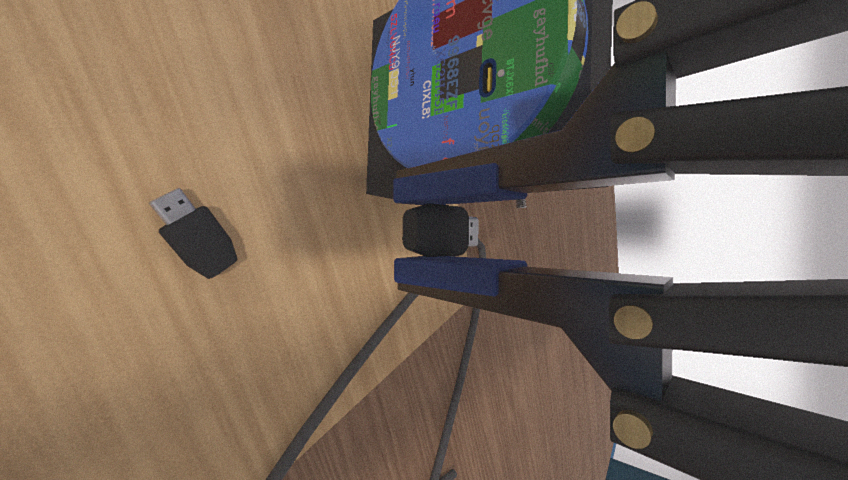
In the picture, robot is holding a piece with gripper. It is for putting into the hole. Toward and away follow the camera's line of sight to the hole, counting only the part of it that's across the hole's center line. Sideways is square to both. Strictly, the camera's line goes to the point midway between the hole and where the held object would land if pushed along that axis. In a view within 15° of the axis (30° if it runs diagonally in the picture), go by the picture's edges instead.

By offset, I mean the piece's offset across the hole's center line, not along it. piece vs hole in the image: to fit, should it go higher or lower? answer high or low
high
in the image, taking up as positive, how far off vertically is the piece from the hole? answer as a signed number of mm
-39.4 mm
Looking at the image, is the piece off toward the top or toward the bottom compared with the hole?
It's off toward the bottom of the image.
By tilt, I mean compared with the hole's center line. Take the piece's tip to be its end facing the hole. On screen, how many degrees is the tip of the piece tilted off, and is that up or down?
6°, up
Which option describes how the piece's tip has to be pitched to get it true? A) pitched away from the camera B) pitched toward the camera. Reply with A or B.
A
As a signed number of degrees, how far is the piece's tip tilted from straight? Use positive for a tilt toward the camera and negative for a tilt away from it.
+5°
